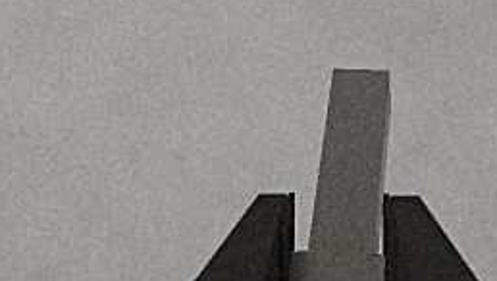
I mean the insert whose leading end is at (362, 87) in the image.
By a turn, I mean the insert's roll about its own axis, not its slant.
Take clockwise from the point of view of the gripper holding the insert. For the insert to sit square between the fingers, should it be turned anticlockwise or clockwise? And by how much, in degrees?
3.7° clockwise
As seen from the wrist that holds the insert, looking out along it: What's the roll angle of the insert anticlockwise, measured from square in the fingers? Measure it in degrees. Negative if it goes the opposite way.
3.7
